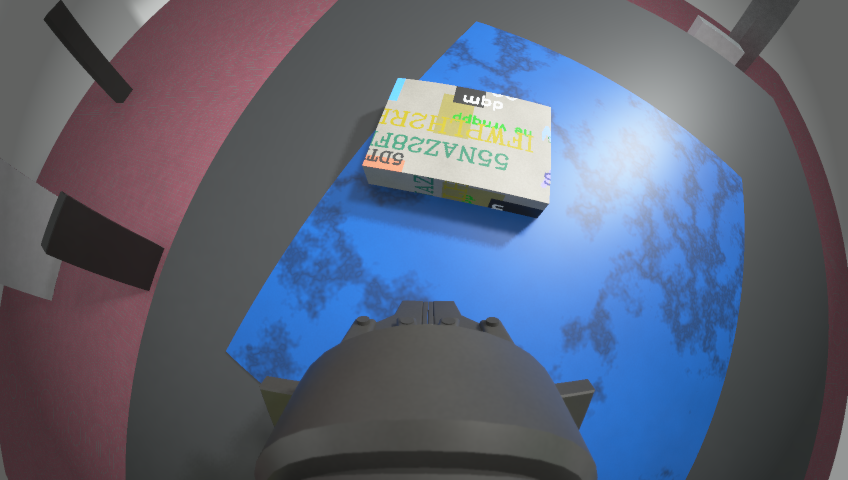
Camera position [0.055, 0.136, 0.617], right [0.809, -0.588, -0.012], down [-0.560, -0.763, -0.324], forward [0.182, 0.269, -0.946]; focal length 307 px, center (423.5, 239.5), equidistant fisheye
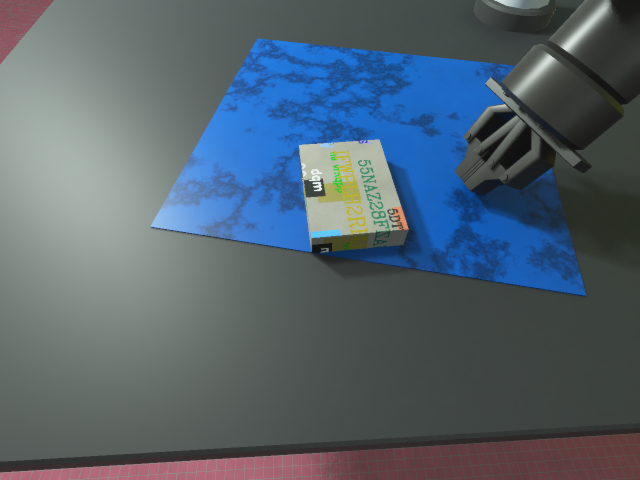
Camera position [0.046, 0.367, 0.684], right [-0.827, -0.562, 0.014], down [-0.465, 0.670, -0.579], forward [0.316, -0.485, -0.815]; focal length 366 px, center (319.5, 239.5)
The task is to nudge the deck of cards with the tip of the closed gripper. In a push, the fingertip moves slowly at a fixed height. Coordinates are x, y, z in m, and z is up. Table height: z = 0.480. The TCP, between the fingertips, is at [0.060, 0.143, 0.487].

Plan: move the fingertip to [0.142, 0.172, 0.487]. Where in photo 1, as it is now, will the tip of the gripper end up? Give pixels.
[523, 174]

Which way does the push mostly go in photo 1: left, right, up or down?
up

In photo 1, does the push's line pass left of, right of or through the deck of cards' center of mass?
Right of it

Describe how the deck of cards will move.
It slides, and turns counterclockwise by about 30° (seen from above).

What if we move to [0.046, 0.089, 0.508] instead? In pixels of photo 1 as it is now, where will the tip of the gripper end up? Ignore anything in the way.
[484, 456]

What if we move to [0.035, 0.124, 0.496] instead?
[404, 396]

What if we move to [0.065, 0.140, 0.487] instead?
[441, 319]
